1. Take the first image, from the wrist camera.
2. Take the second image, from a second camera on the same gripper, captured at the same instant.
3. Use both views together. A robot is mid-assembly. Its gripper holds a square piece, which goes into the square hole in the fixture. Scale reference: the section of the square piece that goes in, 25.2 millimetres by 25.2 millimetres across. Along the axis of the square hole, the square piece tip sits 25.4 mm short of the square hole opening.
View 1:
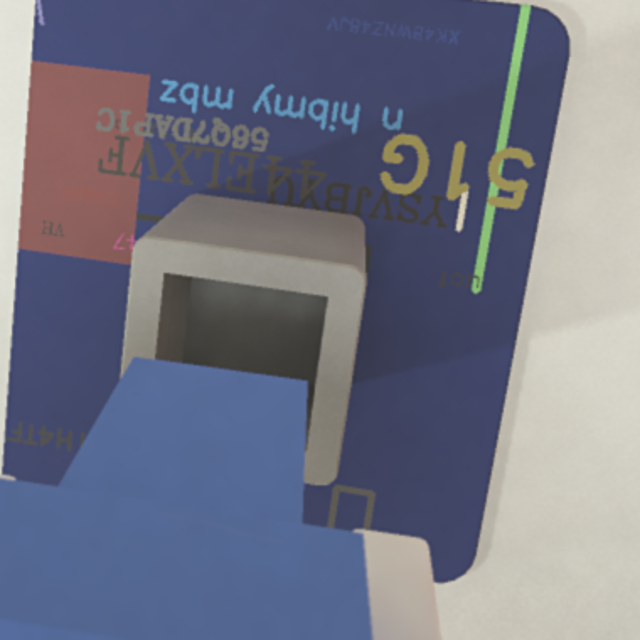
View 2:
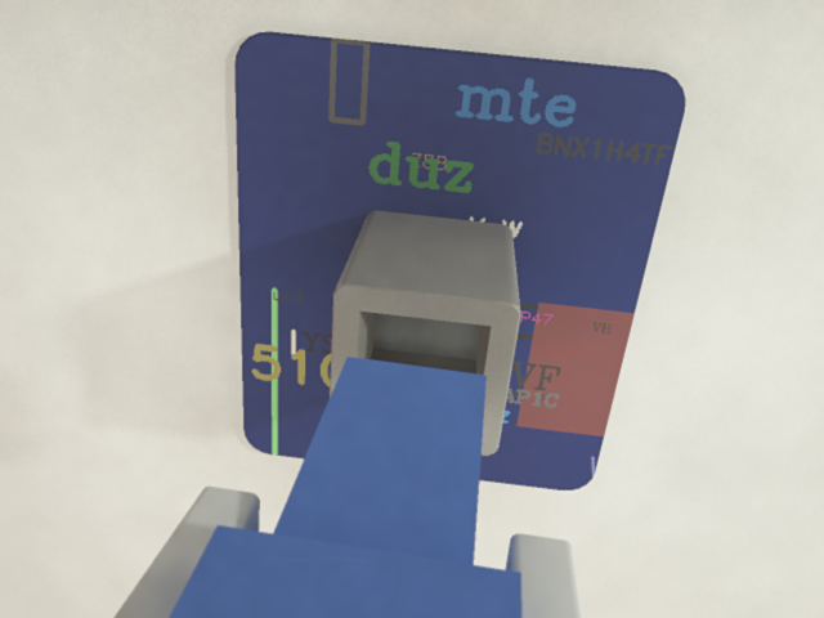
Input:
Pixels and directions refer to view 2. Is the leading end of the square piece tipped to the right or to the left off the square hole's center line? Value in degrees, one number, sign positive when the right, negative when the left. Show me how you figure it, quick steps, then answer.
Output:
Leading end at (410, 423)
30 mm back along its center line: (385, 538)
If it were straight, that would be at (393, 540)
The difference has a component of 8.1 px to the left
At about 6.67 px/mm, that's 8.1 / 6.67 = 1.2 mm
Its tail end leans asin(1.2 / 30) = 2° that way, so its leading end points to the right
So: 2
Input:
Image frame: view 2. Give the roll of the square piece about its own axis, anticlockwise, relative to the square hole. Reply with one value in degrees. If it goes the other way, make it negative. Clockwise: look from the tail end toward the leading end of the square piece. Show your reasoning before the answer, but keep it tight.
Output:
Across its leading end, its midline runs from (344, 414) to (478, 433)
Matched to the square hole, that would run from (344, 414) to (478, 433)
So it's rolled about 0°
So: 0
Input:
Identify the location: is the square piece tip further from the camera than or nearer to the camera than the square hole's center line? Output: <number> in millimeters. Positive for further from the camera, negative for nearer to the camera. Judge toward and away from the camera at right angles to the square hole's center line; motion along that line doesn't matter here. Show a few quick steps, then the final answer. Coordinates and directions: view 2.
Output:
View 2: leading end at (410, 423), square hole at (419, 374)
View 1: leading end at (210, 449), square hole at (235, 363)
Let g be the gap along the axis, d the offset away from view 2's camera, and s the offset to the right in view 2
s ≈ -0.2 mm
In view 2 it looks 9.3 mm out along the axis: 0.53 g + 0.85 d = 9.3
In view 1 it looks 13.0 mm out along the axis: 0.34 g - 0.92 d + 0.18 s = 13.0
Solving: g = 25.3 mm, d = -4.8 mm
So: -4.8
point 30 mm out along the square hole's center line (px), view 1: (209, 431)
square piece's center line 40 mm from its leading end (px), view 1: (168, 609)
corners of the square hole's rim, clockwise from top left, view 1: (163, 272), (328, 296), (306, 452), (147, 426)
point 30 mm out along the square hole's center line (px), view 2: (406, 460)
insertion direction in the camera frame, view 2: [0.09, -0.44, 0.89]
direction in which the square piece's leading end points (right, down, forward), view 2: [0.13, -0.43, 0.89]
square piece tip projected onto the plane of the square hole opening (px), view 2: (421, 356)
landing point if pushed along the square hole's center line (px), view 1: (232, 389)
